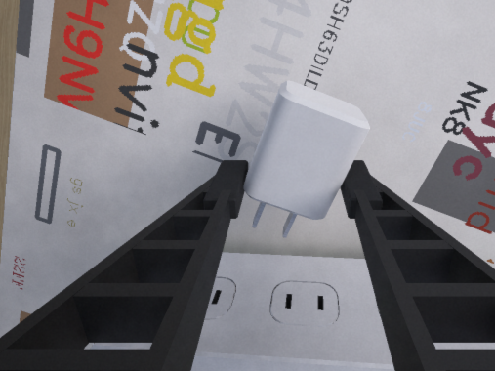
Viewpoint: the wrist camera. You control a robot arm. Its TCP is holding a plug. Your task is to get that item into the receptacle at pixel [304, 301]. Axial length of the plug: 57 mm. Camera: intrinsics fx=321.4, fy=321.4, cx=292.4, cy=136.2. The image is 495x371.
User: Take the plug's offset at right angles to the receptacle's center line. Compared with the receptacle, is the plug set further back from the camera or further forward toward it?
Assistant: Further back

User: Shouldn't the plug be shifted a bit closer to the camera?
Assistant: Yes

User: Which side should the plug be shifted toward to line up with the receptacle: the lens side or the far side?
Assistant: the lens side

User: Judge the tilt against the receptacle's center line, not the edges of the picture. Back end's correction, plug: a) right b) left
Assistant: b

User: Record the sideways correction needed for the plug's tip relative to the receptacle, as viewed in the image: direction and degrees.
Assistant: Right, 21°

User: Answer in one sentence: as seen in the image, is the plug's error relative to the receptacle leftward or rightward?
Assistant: Its error is leftward.

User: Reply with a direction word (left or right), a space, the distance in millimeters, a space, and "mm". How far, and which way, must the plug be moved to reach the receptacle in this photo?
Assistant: right 13.9 mm

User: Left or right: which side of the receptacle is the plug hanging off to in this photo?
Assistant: left

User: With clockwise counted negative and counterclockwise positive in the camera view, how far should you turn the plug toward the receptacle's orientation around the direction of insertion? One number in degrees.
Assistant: -4°

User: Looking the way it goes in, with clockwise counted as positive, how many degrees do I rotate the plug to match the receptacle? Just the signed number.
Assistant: +4

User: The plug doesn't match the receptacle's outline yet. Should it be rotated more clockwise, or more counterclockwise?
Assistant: It should be rotated more clockwise.

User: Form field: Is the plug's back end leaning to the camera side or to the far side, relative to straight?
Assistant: The back end leans 2° to the camera side.
